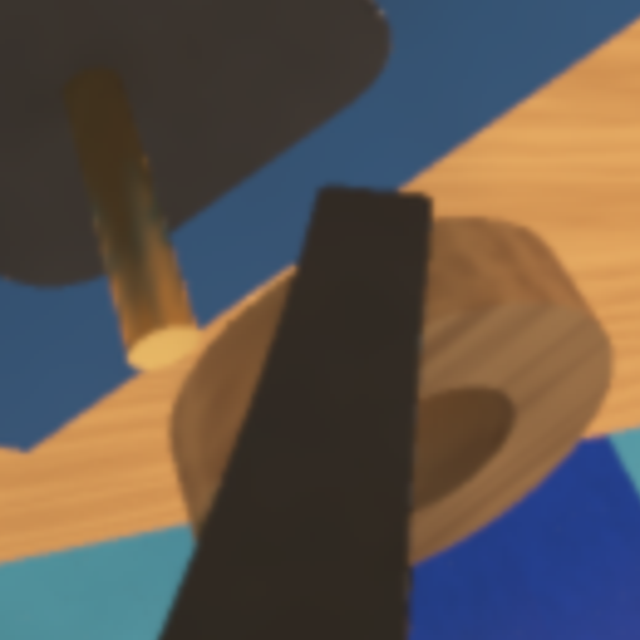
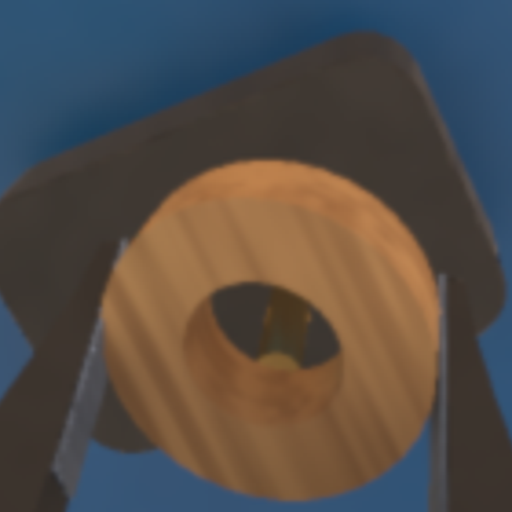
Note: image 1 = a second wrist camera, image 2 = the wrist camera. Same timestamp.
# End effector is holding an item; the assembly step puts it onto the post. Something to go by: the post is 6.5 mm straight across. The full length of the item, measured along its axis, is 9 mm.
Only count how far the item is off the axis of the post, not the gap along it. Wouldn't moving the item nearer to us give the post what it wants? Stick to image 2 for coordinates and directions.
No

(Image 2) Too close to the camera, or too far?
Too close.

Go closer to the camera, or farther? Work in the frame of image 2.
Farther.

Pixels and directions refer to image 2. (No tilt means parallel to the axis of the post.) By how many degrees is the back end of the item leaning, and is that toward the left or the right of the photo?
6.7°, toward the left.
